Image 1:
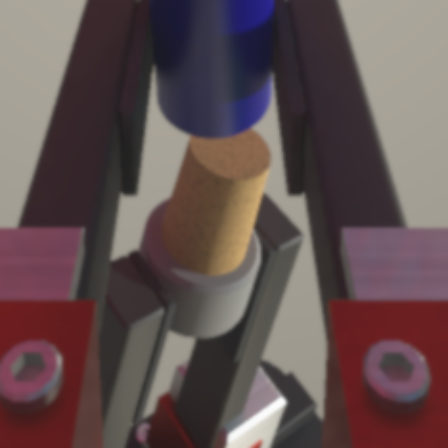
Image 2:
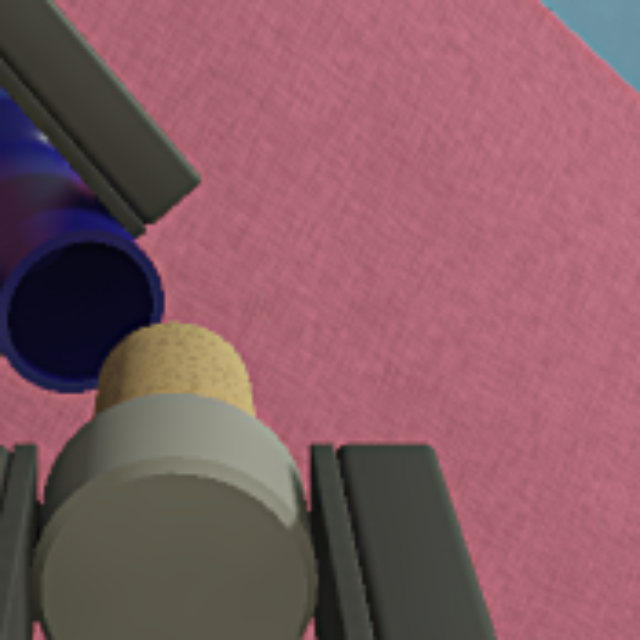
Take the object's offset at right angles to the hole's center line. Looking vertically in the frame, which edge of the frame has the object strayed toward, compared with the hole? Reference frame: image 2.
The bottom edge

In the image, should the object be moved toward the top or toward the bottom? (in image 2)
Top

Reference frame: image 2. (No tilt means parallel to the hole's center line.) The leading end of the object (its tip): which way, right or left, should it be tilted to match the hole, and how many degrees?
Left, 18.1°

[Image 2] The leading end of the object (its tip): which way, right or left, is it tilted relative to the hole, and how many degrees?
Right, 18.1°

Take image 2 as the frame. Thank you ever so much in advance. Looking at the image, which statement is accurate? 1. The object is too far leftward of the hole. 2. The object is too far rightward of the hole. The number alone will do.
2
